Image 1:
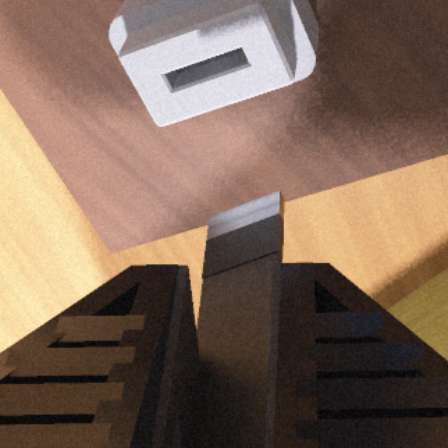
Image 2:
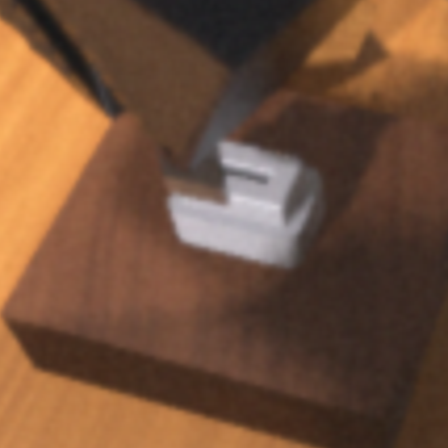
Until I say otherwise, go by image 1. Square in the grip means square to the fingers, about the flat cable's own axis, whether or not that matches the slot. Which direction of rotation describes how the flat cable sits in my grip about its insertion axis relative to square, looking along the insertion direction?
Counterclockwise
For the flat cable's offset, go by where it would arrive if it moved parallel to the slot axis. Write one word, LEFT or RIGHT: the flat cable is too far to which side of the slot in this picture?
RIGHT
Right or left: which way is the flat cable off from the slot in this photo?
It's off to the right.
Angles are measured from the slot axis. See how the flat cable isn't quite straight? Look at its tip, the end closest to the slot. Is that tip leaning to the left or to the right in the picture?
Left
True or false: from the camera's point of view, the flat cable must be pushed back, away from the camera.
False
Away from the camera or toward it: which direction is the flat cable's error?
Away from the camera.
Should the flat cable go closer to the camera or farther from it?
Closer
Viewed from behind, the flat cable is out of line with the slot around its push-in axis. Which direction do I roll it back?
Clockwise
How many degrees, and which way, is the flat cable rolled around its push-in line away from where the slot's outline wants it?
2° counterclockwise.
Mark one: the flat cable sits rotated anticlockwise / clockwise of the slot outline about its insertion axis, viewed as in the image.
anticlockwise
